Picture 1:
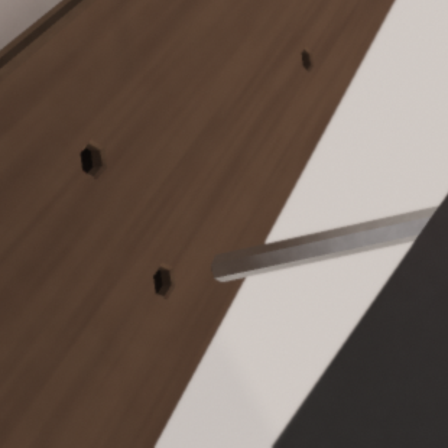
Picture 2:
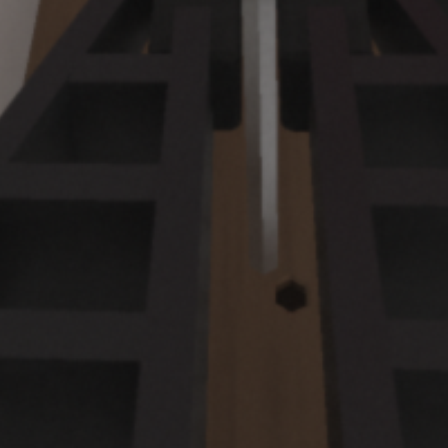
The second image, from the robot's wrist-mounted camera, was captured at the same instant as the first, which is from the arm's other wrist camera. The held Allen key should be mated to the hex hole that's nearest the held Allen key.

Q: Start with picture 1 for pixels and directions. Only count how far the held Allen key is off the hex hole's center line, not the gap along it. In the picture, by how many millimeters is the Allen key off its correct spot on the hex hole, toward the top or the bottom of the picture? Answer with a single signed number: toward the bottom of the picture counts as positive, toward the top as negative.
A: -1 mm

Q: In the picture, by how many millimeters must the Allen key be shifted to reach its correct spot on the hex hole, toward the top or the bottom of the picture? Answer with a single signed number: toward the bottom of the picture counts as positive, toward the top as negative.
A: +1 mm

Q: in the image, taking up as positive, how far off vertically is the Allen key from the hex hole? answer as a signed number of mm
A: +1 mm

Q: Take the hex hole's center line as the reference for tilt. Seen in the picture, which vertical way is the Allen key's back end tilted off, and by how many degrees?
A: Up, 7°

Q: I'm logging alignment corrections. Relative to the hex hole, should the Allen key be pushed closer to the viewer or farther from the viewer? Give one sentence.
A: It should be pushed farther from the viewer.

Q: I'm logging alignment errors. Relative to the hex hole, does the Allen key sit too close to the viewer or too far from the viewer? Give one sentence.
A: It sits too close to the viewer.

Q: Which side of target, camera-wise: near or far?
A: Near.

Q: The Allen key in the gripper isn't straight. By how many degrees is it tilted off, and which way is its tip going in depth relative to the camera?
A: 3°, tip toward the camera
